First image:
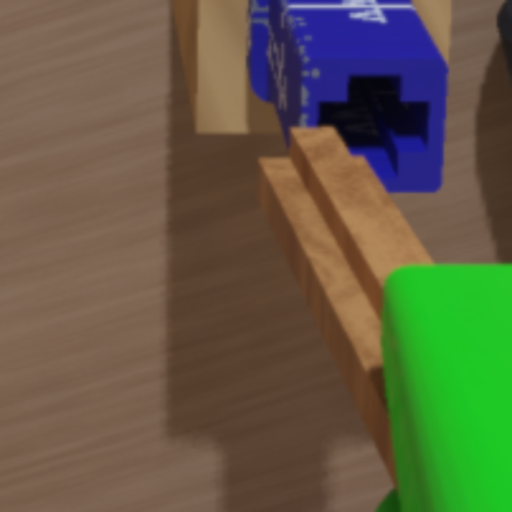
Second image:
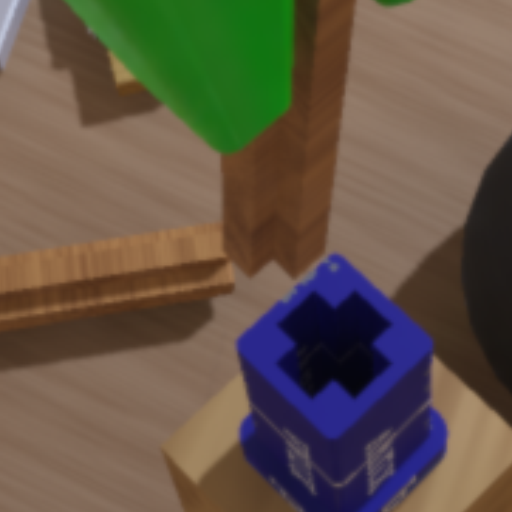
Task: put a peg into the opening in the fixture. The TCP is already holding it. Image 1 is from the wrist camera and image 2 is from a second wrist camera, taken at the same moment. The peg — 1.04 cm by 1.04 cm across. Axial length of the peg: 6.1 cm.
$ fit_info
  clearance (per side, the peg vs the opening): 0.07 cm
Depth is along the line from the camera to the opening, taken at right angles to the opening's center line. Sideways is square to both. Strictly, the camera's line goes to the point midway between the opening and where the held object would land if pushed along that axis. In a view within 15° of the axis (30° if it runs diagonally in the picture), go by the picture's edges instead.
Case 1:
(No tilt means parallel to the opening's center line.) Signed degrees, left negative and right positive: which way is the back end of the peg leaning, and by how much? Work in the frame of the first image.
+5.3°
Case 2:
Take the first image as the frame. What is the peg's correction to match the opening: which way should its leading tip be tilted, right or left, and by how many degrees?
Right, 5.3 degrees
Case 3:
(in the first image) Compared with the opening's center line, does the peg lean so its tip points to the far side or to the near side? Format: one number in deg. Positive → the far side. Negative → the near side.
0.6
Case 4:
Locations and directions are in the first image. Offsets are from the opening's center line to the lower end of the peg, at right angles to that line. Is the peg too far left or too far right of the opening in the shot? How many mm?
Left, 7.9 mm
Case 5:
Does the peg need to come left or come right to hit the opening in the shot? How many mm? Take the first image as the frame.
Right, 7.9 mm
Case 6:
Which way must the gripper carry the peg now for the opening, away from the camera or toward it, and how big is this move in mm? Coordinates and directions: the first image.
Away from the camera, 3.8 mm.
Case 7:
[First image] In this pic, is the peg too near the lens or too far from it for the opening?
Too near
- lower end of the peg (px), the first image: (308, 175)
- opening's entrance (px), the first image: (372, 126)
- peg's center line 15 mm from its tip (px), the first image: (346, 240)
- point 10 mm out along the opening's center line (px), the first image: (390, 167)
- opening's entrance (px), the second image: (334, 343)
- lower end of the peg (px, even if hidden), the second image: (273, 233)
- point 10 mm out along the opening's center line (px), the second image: (330, 307)
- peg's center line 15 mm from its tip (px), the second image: (277, 172)
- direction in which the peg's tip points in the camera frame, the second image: [-0.08, 0.44, 0.89]
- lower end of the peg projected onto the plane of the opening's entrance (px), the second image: (282, 285)
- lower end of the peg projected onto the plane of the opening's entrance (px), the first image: (290, 120)
